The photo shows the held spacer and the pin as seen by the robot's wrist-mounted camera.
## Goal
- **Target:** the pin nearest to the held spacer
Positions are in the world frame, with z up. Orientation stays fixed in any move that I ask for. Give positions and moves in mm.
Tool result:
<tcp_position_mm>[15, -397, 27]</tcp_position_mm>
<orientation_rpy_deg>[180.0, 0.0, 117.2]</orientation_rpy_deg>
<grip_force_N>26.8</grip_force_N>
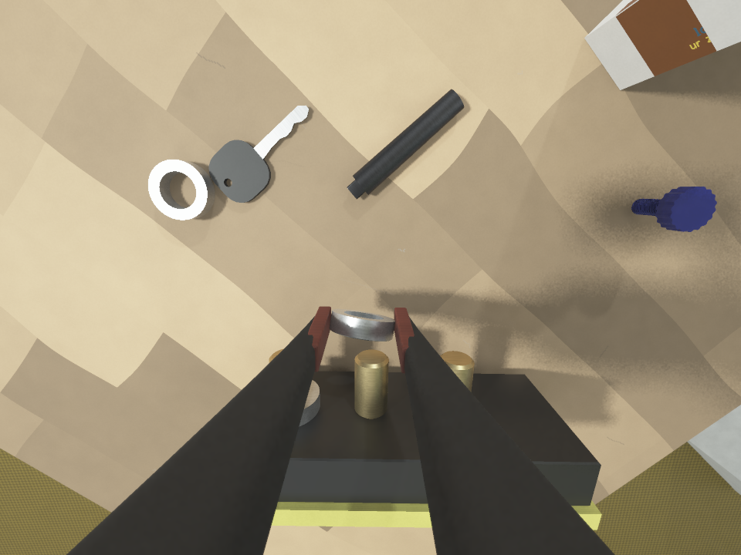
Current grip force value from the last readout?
26.8 N

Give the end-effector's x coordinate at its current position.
15 mm
